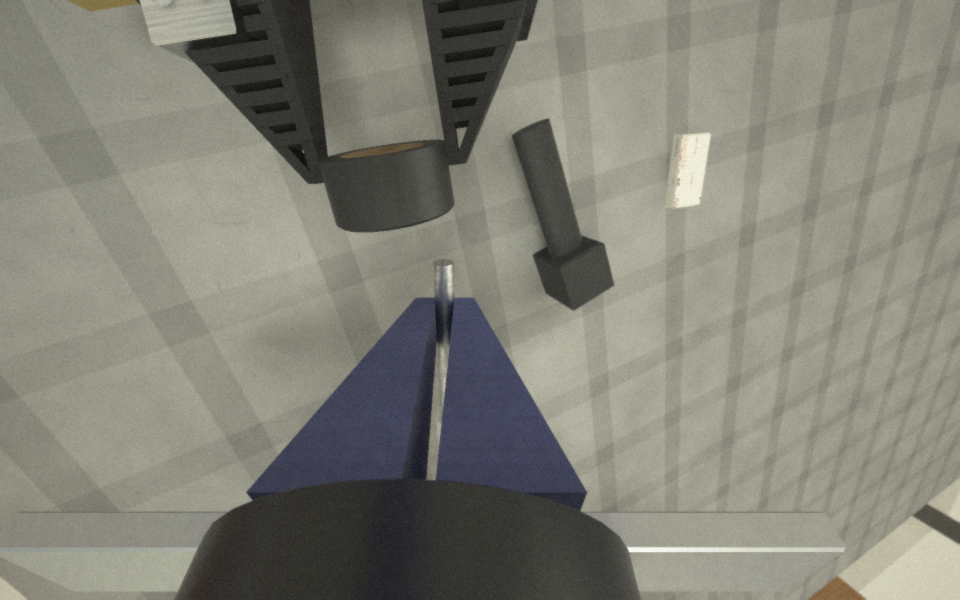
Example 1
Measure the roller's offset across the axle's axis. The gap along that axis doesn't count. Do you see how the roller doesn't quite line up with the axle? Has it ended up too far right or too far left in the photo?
It's ended up too far left.
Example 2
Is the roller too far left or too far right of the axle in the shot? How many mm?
Left, 10.9 mm
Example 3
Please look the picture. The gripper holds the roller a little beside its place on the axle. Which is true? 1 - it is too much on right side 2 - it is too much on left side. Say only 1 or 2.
2
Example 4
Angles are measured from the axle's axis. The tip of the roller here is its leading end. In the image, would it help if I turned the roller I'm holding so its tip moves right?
No
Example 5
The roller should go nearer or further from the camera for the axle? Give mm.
Nearer, 2.8 mm.
